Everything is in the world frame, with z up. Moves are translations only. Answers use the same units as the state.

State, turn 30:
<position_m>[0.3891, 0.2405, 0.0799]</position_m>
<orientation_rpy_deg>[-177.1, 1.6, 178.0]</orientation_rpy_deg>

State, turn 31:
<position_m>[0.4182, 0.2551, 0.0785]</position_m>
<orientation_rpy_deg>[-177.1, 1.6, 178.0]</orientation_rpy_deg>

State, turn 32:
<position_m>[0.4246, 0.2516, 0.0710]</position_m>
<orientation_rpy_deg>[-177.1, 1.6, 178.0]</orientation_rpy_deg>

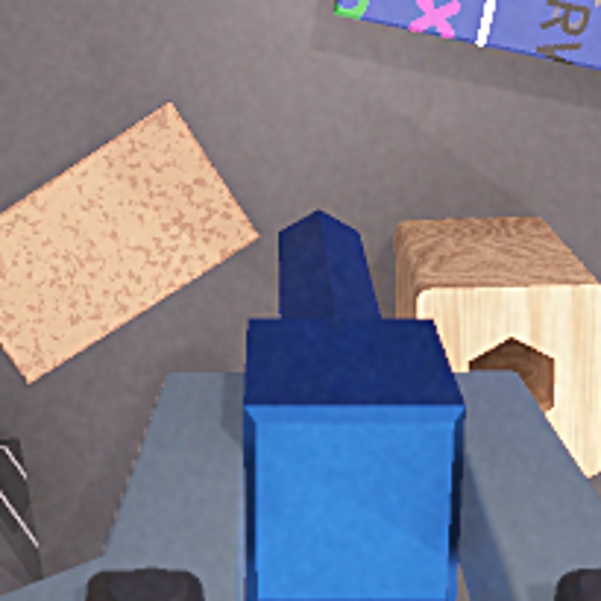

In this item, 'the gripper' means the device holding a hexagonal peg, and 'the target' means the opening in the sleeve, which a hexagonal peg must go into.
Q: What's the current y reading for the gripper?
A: 0.2516

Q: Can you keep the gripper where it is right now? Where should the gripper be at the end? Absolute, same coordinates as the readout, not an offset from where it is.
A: [0.4246, 0.2516, 0.0710]
